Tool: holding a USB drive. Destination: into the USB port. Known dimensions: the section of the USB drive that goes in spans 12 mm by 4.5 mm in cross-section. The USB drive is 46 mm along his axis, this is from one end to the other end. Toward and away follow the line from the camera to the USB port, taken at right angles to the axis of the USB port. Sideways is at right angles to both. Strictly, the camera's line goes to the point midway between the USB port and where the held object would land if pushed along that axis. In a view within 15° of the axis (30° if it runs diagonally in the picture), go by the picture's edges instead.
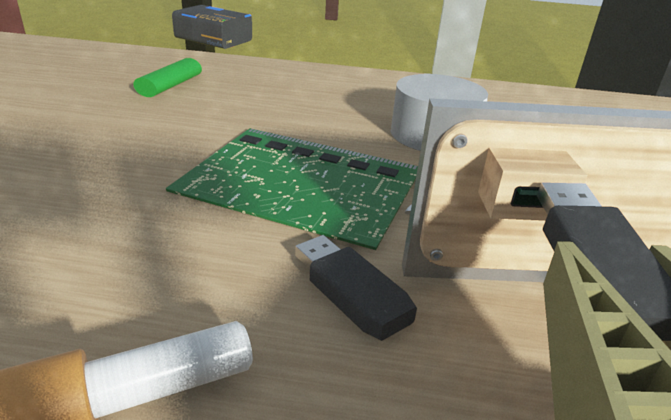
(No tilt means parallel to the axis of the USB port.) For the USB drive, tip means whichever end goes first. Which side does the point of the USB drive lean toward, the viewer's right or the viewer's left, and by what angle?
The viewer's right, 3°

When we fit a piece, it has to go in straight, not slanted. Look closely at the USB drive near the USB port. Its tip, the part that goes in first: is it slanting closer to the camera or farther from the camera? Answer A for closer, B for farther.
A

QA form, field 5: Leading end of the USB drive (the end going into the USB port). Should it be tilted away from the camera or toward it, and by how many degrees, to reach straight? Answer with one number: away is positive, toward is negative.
6°

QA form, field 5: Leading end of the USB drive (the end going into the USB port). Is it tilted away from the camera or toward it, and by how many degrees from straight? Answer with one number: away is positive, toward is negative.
-6°

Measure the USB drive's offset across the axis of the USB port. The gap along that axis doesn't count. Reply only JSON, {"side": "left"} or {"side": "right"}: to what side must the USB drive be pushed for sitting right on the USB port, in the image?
{"side": "left"}
